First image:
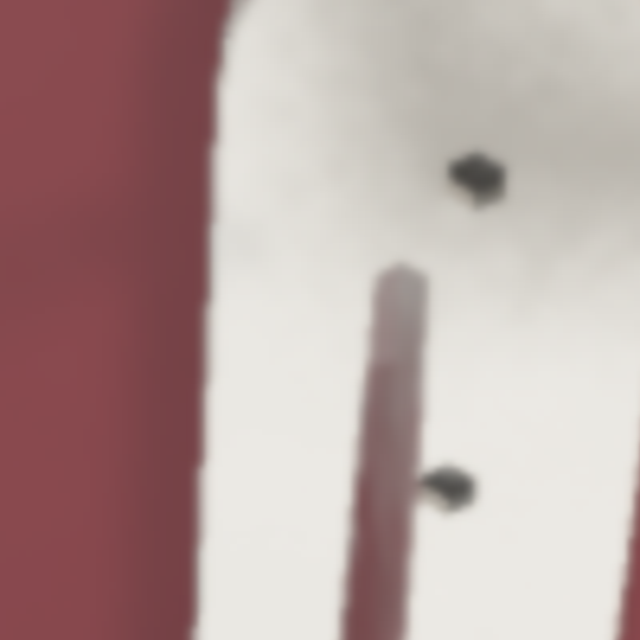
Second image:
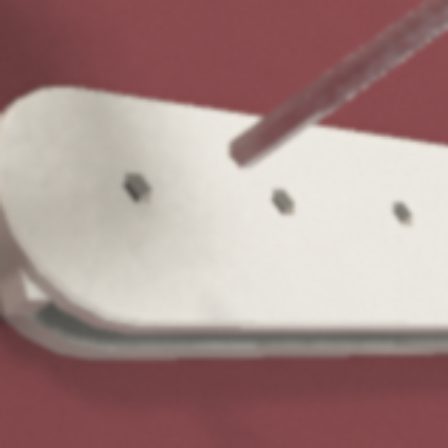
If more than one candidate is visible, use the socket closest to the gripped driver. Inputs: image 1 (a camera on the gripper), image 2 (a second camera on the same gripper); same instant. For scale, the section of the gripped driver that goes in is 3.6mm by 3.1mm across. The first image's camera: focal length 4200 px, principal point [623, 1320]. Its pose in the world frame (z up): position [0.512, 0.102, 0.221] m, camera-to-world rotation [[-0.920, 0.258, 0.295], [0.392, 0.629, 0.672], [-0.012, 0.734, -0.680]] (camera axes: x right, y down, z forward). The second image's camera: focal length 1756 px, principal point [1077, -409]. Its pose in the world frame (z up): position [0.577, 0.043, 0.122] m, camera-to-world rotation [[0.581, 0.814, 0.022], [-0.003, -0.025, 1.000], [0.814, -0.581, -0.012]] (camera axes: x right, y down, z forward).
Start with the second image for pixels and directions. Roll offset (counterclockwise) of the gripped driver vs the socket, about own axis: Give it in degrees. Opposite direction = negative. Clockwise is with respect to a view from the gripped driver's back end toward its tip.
6

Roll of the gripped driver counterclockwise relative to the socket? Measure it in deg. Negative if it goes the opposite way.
6

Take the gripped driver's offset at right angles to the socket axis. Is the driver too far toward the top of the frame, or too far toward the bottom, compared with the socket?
Too far toward the bottom

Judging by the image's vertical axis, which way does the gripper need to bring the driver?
Up

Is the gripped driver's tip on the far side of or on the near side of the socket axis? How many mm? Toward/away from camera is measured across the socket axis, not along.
1.7 mm to the near side

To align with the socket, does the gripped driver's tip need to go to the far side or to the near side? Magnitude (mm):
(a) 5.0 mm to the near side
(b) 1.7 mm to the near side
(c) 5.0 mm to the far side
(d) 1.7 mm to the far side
d
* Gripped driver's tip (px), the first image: [402, 287]
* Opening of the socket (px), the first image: [476, 181]
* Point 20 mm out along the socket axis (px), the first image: [463, 380]
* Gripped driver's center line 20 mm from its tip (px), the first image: [384, 500]
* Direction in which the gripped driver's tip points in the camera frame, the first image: [0.01, -0.73, 0.68]
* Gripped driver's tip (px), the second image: [238, 156]
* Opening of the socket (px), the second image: [137, 187]
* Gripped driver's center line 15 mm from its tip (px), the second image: [358, 70]
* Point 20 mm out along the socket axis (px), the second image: [295, 75]
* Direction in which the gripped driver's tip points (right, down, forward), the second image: [-0.81, 0.58, 0.01]
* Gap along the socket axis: 11.3 mm
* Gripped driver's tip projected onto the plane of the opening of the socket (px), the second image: [148, 220]
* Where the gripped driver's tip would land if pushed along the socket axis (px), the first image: [411, 176]
